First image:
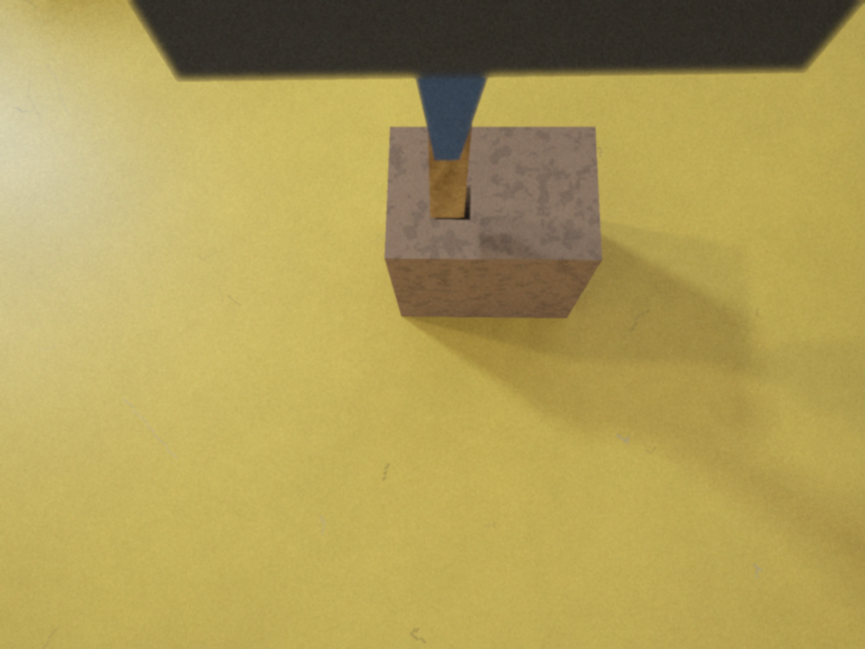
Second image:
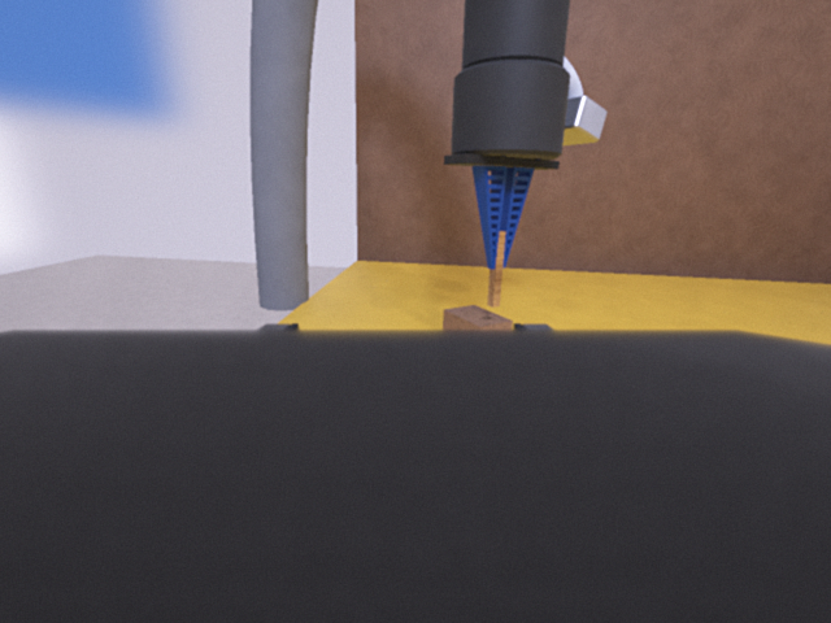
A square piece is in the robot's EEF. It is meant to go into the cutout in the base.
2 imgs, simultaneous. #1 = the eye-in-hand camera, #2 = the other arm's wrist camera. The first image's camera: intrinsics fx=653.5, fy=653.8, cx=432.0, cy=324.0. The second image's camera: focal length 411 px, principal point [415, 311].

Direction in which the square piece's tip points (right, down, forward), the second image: [-0.02, 0.96, 0.28]
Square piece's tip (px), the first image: [446, 202]
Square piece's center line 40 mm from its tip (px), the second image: [497, 255]
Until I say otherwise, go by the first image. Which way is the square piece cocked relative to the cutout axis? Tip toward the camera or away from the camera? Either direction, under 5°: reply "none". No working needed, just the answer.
none
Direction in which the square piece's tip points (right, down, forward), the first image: [0.01, 0.26, 0.96]
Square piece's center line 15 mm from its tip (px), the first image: [447, 166]
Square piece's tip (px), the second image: [493, 305]
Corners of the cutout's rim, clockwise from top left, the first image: [435, 186], [470, 186], [470, 219], [435, 218]
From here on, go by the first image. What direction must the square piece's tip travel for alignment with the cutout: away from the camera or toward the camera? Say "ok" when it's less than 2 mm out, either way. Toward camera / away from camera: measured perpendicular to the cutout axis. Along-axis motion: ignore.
Away
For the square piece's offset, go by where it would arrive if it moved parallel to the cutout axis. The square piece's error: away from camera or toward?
Toward the camera.
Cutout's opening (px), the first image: [453, 202]
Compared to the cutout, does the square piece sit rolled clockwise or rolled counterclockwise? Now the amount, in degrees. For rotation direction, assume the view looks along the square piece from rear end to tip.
Counterclockwise, 2°
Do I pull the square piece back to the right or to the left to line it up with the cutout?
right
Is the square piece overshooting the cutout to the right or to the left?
left
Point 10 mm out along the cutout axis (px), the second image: [488, 305]
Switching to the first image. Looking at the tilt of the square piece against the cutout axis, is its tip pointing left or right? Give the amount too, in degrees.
Left, 1°
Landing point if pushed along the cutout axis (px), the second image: [492, 317]
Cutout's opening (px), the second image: [487, 317]
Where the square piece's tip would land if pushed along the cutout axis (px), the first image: [447, 221]
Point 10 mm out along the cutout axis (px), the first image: [452, 181]
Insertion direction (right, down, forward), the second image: [-0.03, 0.95, 0.30]
